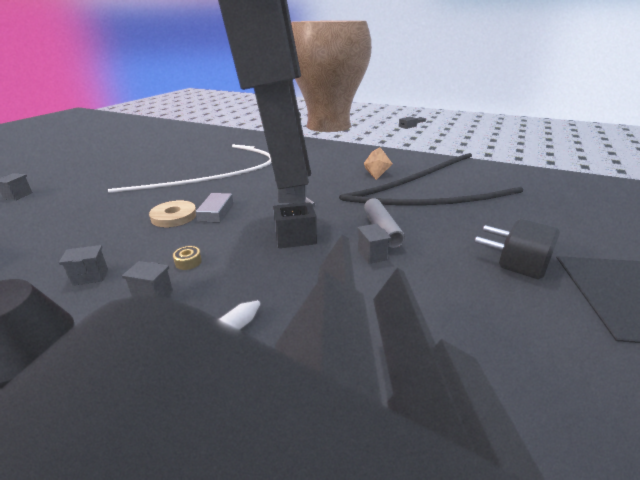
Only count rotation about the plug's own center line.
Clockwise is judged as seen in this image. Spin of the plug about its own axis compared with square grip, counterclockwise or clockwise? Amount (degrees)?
1° counterclockwise
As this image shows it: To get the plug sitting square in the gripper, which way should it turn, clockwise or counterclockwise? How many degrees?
1° clockwise
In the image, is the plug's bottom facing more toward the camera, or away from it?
away
